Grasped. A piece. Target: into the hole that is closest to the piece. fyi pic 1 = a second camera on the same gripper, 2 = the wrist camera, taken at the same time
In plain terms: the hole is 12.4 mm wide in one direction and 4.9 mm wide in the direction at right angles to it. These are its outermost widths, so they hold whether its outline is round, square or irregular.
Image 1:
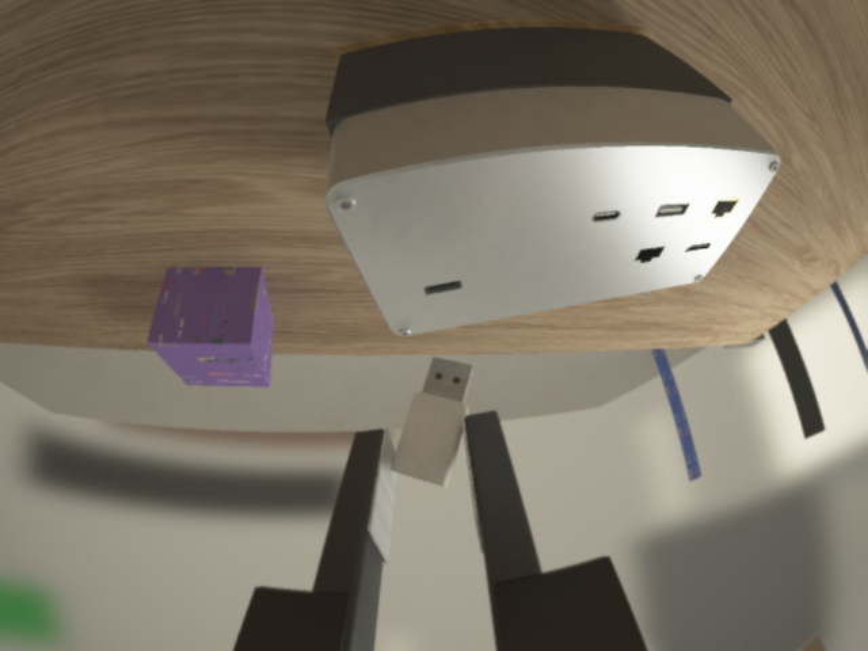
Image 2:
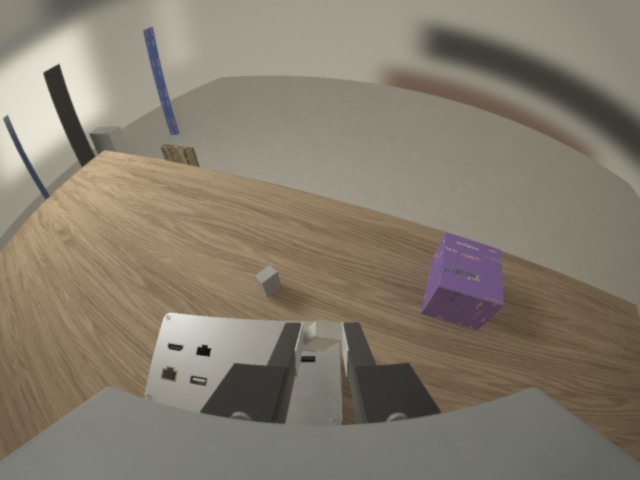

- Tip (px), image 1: (453,363)
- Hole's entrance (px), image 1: (443,287)
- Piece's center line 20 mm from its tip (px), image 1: (434,427)
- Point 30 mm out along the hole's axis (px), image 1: (458,373)
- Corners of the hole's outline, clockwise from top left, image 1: (423,287), (461,280), (462,288), (425,295)
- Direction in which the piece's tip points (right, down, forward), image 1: [0.28, -0.86, 0.43]
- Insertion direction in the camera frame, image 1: [-0.13, -0.87, 0.47]
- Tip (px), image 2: (305,347)
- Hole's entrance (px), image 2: (306,359)
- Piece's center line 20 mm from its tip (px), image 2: (318,338)
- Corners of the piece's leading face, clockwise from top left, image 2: (296,342), (314,345), (314,352), (295,349)
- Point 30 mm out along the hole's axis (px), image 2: (303,346)
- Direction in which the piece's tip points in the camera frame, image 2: [-0.39, 0.59, 0.71]
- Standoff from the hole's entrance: 26.7 mm
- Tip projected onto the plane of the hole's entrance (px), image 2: (308,359)
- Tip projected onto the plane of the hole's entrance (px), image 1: (440,288)

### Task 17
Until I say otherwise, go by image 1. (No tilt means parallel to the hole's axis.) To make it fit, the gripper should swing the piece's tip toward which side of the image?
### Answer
Left

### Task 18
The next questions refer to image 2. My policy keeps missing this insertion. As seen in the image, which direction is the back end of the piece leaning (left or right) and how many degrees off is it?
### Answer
Right, 23 degrees

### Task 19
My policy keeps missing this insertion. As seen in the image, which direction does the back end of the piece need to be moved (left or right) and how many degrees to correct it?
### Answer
Left, 23 degrees

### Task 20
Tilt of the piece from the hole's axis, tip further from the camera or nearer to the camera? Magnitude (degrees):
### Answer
8° further

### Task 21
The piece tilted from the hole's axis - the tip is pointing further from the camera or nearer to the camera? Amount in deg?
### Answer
8° further
